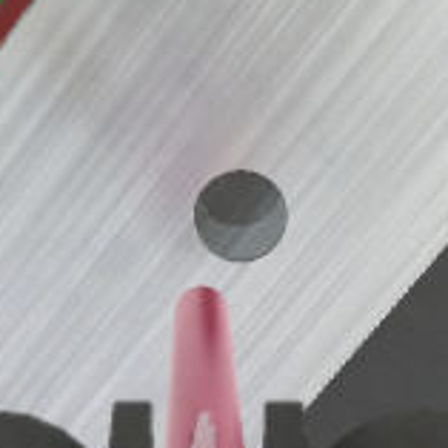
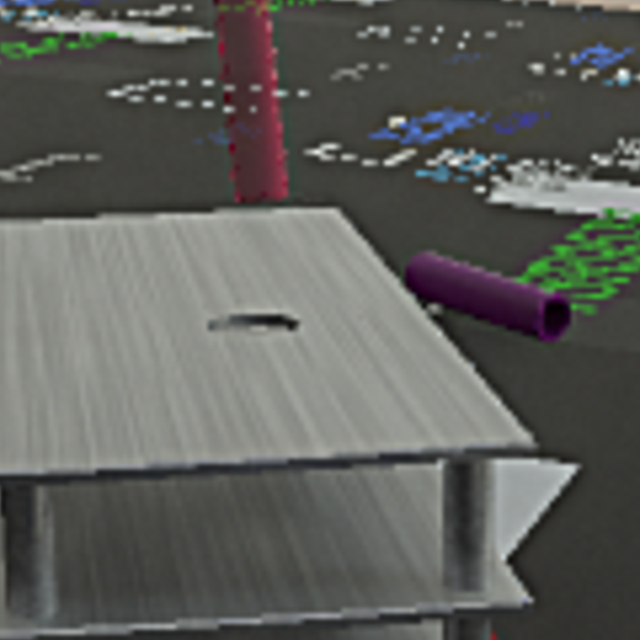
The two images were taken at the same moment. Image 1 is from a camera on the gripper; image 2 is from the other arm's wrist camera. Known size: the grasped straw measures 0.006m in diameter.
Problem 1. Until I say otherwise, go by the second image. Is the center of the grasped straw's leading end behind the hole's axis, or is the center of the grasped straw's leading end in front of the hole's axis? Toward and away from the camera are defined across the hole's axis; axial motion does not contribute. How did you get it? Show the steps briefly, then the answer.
The second image: leading end at (262, 198), hole at (253, 325)
The first image: leading end at (201, 313), hole at (240, 216)
Let g be the gap along the axis, d the offset away from the second image's camera, and s the offset to the right in the second image
s ≈ 1.3 mm
In the second image it looks 14.2 mm out along the axis: 0.97 g + 0.25 d = 14.2
In the first image it looks -5.0 mm across the axis (right is positive): 0.76 d + 0.65 s = -5.0
Solving: g = 16.6 mm, d = -7.7 mm
Answer: In front
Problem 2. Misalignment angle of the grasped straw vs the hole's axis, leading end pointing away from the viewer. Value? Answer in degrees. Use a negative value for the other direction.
-5
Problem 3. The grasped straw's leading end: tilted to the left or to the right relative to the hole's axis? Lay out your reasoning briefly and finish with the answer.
Leading end at (262, 198)
20 mm back along its center line: (243, 21)
If it were straight, that would be at (258, 21)
The difference has a component of 14.9 px to the left
At about 8.97 px/mm, that's 14.9 / 8.97 = 1.7 mm
Its back end leans asin(1.7 / 20) = 5° that way, so its leading end points to the right
Answer: Right
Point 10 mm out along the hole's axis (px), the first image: (242, 239)
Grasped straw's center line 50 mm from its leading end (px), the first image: (204, 437)
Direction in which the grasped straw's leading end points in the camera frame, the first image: [-0.01, -0.25, 0.97]
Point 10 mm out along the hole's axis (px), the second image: (251, 242)
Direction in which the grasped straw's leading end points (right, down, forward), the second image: [0.11, 0.99, 0.13]
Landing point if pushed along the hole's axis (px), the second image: (265, 341)
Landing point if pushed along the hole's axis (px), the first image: (202, 269)
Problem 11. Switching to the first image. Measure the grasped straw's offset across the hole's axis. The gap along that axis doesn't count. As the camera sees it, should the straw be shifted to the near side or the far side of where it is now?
the near side
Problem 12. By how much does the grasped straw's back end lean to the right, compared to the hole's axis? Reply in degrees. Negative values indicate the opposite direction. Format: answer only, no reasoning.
1
